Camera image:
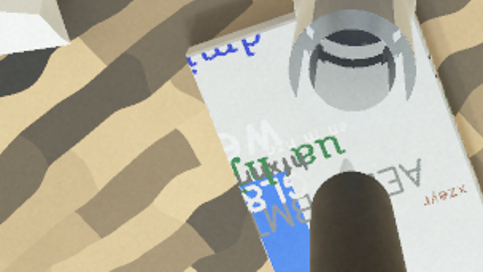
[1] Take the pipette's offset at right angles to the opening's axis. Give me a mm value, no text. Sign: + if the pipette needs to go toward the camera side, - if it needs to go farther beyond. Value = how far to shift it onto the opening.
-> 12
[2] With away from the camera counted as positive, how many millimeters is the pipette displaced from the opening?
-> 12 mm
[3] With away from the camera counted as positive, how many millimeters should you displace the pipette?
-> -12 mm
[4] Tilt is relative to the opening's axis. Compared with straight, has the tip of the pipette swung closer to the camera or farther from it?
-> farther
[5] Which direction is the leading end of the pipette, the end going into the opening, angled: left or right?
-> left
